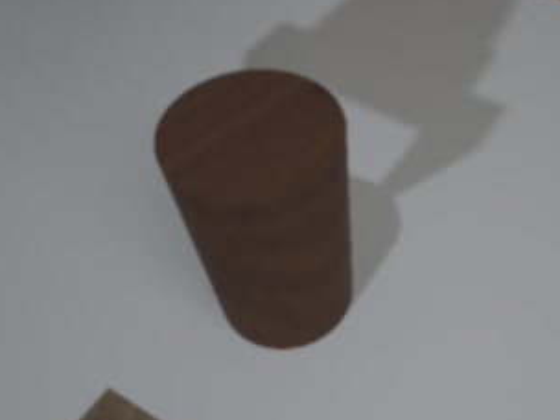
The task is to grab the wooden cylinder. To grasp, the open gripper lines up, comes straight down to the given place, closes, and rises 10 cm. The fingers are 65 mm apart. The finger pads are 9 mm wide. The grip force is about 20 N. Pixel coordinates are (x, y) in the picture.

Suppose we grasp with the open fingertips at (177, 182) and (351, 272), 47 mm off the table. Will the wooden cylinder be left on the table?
No
